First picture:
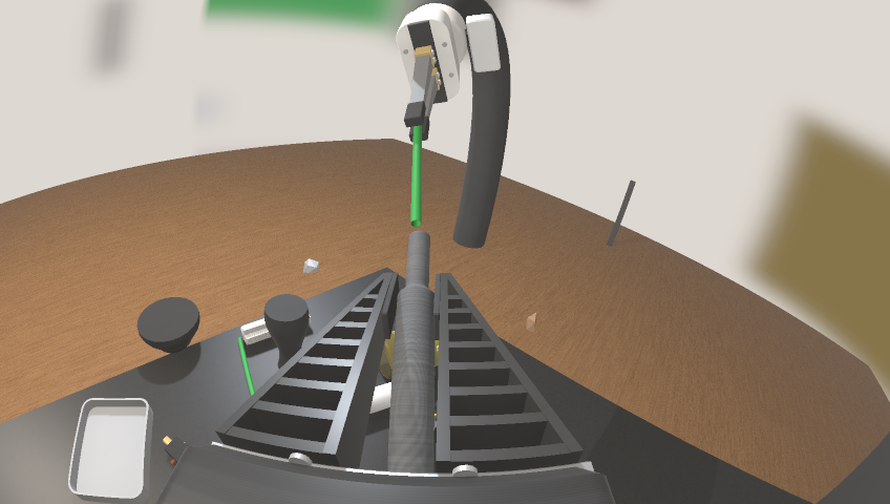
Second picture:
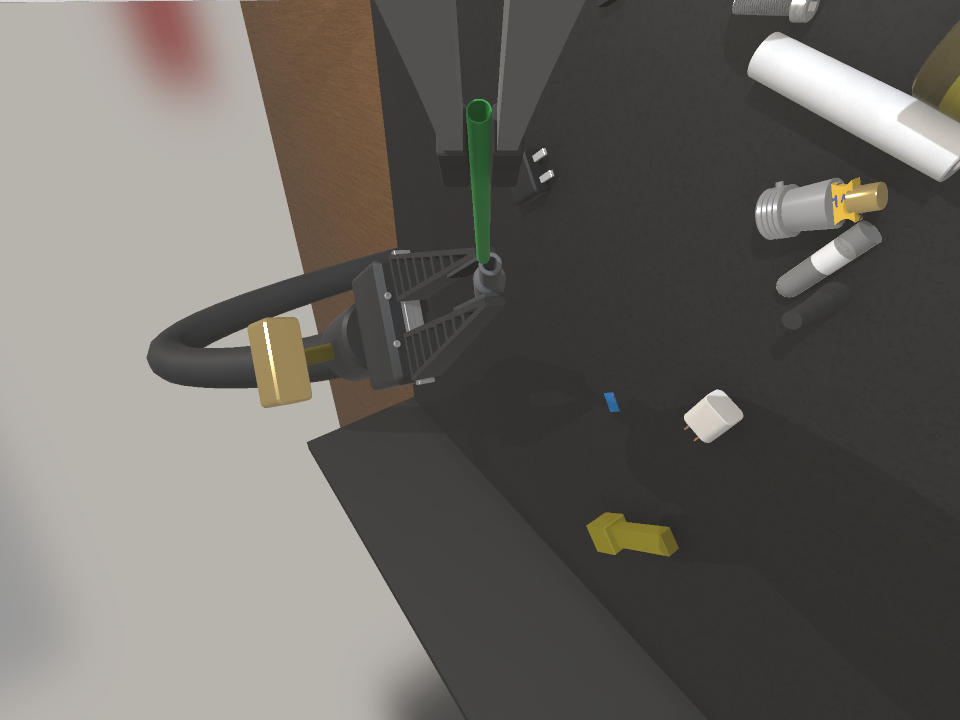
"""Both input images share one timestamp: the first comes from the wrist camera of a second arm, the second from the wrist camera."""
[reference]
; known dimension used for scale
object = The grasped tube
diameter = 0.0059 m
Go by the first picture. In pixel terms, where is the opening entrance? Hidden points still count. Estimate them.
(419, 236)

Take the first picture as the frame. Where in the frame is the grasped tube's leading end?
(416, 223)

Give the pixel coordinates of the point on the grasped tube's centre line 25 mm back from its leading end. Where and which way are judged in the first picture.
(416, 190)

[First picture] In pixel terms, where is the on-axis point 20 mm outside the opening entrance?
(421, 208)

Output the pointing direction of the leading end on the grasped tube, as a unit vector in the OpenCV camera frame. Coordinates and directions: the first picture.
[0.05, 0.81, -0.58]

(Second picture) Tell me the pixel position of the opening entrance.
(490, 263)

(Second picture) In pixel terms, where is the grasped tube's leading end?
(483, 257)

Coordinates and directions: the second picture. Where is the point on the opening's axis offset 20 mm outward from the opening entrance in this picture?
(491, 252)

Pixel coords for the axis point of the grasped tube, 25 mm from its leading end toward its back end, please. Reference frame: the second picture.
(482, 239)

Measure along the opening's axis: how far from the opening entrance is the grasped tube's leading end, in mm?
6.4 mm

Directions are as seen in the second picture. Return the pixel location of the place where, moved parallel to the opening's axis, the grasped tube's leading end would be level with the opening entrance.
(483, 261)

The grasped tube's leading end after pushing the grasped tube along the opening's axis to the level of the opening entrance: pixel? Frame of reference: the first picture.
(415, 233)

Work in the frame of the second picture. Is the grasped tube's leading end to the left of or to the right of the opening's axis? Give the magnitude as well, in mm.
Left, 3.4 mm

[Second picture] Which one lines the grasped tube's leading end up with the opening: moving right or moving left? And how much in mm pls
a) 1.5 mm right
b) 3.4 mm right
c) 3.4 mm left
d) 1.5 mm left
b

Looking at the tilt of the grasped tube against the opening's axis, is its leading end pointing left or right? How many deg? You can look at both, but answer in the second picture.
0°

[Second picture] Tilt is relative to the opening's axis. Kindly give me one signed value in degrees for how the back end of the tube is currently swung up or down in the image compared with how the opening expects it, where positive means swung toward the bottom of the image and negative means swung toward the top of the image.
-3°

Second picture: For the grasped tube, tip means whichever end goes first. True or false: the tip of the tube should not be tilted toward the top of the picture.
False

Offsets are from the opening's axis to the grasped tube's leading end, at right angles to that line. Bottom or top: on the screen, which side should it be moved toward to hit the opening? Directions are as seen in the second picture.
bottom

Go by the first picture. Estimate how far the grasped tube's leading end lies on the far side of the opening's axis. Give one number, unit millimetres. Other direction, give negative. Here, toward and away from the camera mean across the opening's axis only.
-2.8

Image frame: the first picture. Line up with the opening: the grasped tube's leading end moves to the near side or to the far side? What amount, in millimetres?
Far side, 2.8 mm
